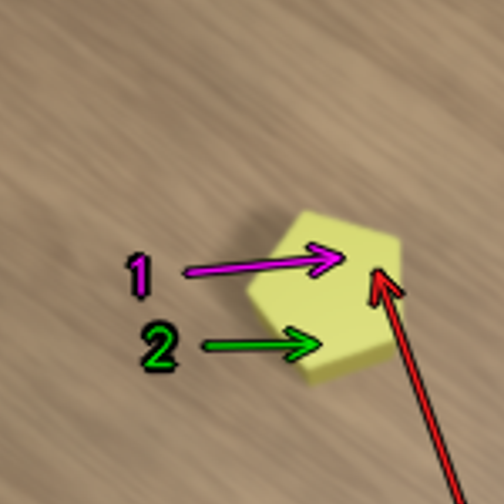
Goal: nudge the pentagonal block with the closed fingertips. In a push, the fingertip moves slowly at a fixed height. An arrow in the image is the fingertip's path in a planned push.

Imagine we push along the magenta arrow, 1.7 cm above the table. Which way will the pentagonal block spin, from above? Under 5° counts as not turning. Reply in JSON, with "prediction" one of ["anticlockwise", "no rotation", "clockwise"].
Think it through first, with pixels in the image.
The push goes from [187, 273] to [338, 257].
In the image, it goes mostly right.
The center of mass is at [331, 303].
The push's line passes above the center of mass.
Pushing right, above the center of mass, turns it clockwise.
Answer: {"prediction": "clockwise"}
